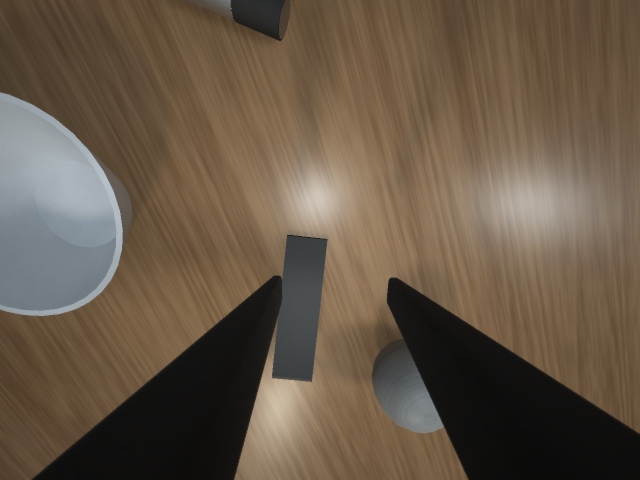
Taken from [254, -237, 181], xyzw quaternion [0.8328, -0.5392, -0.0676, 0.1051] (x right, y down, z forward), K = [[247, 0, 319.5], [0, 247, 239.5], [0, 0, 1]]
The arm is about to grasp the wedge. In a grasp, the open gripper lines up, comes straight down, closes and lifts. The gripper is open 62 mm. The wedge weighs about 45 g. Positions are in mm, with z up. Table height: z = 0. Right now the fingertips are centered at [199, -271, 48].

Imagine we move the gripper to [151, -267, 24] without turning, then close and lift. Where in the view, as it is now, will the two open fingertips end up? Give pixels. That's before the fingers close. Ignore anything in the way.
[256, 327] and [342, 329]

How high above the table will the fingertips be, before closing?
24 mm

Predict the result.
The fingers miss it, and close on air.

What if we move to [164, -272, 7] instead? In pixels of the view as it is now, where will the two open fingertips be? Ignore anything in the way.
[274, 303] and [353, 304]

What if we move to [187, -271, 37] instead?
[277, 296] and [373, 298]

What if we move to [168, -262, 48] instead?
[249, 326] and [350, 327]
